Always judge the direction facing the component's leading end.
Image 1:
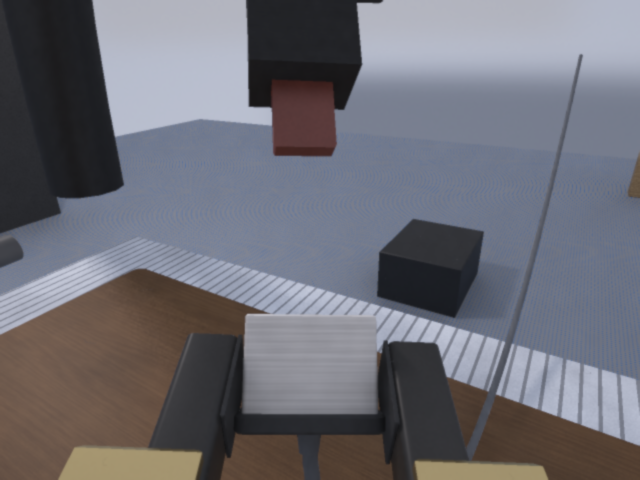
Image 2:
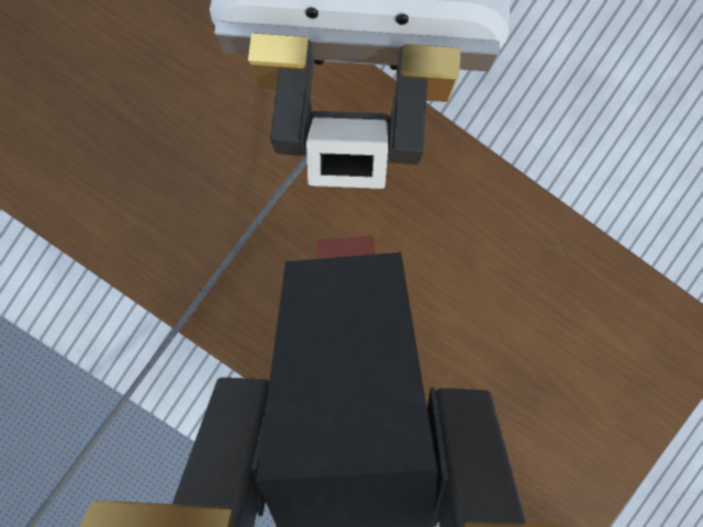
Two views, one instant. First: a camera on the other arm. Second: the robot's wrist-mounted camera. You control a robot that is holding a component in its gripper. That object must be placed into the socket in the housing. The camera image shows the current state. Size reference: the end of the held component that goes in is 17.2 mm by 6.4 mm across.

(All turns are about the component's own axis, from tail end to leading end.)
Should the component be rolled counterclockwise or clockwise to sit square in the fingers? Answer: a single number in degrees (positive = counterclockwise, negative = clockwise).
6
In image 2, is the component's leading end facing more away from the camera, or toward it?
away
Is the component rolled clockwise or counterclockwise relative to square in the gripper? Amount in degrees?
clockwise, 6 degrees
